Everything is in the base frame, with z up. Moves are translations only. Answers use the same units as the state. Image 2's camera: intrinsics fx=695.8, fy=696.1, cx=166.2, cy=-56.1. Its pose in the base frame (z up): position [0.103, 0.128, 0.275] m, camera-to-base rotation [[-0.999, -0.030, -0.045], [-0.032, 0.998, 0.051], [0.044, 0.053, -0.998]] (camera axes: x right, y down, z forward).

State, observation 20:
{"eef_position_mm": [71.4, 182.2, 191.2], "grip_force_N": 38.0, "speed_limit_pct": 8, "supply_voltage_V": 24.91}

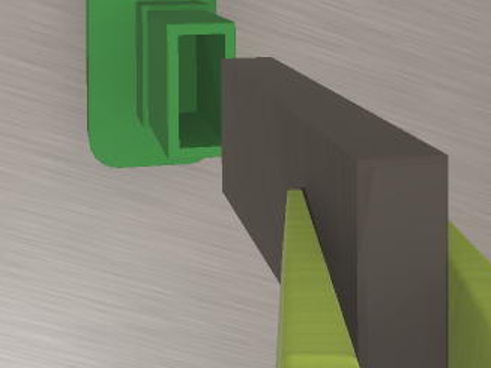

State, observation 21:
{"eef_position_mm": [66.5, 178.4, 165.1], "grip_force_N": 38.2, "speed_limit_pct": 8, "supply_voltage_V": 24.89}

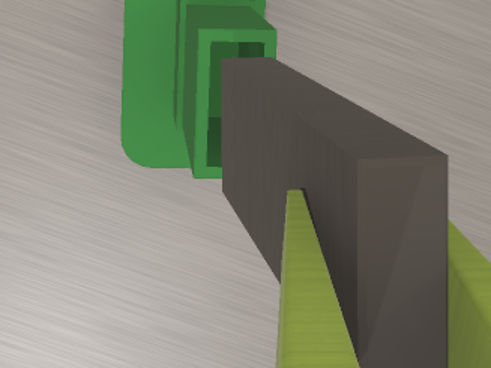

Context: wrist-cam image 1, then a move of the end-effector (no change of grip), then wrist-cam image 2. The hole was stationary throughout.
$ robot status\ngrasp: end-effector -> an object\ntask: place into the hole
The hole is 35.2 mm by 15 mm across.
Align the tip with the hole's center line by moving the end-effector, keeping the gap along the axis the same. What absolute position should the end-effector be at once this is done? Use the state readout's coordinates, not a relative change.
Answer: [66.7, 178.7, 165.1]
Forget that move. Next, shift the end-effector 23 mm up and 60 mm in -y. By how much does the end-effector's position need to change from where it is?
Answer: [0.0, -60.0, 23.0]
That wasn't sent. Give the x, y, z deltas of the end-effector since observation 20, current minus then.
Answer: [-4.9, -3.8, -26.1]
